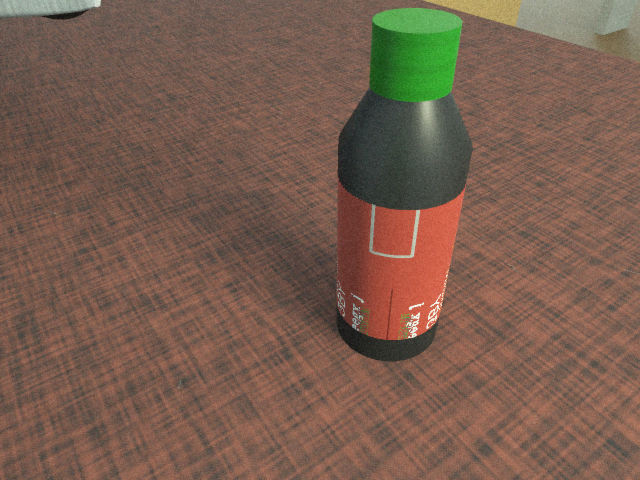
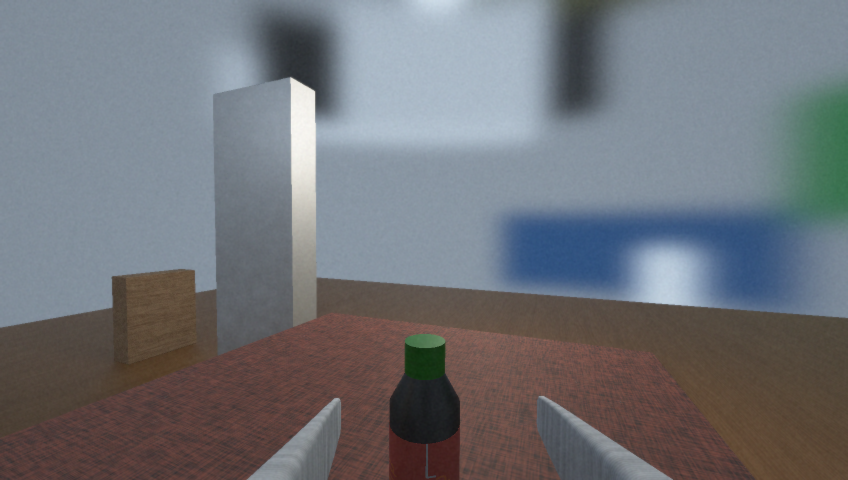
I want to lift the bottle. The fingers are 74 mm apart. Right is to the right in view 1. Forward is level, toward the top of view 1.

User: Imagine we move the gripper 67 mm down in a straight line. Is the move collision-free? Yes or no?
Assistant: Yes
